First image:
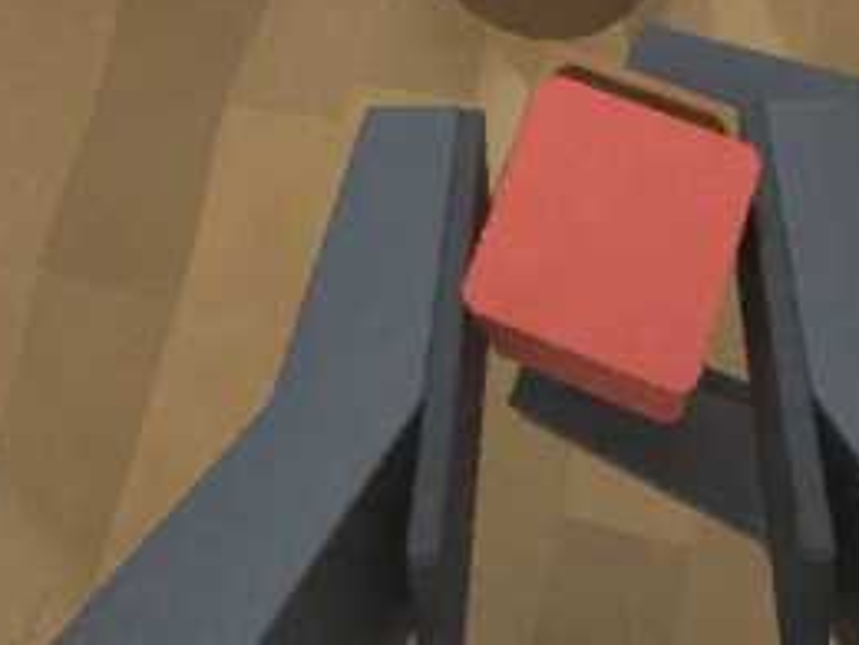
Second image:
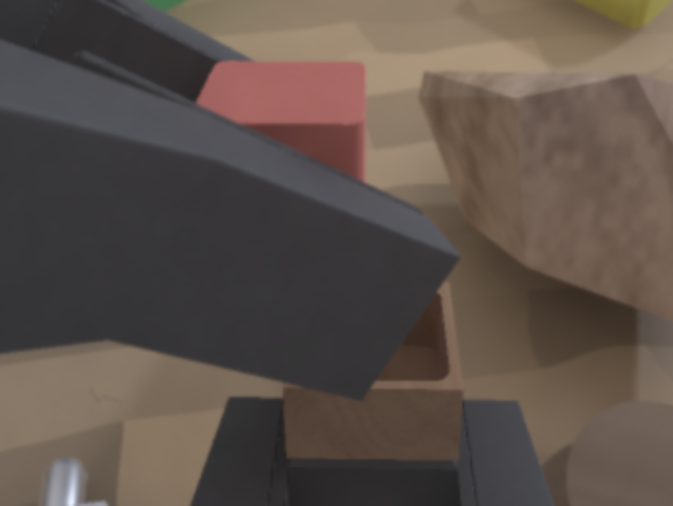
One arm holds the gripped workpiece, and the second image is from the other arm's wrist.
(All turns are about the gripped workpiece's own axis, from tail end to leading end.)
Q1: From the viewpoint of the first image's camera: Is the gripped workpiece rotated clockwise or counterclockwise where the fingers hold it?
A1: clockwise

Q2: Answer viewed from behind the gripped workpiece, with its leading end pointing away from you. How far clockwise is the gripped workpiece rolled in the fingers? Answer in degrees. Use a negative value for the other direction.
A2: 21
